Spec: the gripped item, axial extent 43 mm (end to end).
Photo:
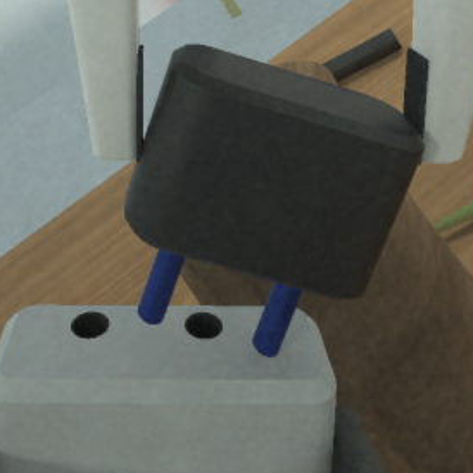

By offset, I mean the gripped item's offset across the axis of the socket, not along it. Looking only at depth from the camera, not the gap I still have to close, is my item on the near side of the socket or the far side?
It's on the near side.
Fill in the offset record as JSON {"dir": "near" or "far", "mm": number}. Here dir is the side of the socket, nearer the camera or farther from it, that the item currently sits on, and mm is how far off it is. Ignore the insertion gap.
{"dir": "near", "mm": 5.7}
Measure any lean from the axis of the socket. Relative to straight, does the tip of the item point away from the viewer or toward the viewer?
away
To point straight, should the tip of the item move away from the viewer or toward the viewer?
toward
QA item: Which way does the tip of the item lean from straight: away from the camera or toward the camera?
The tip leans 1.6° away from the camera.
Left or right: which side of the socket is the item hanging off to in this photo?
right
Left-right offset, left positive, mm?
-9.8 mm
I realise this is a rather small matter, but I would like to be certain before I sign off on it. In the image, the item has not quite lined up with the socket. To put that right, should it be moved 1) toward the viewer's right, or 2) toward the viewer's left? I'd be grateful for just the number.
2
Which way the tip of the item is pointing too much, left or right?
It points too much to the left.
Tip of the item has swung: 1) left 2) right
1
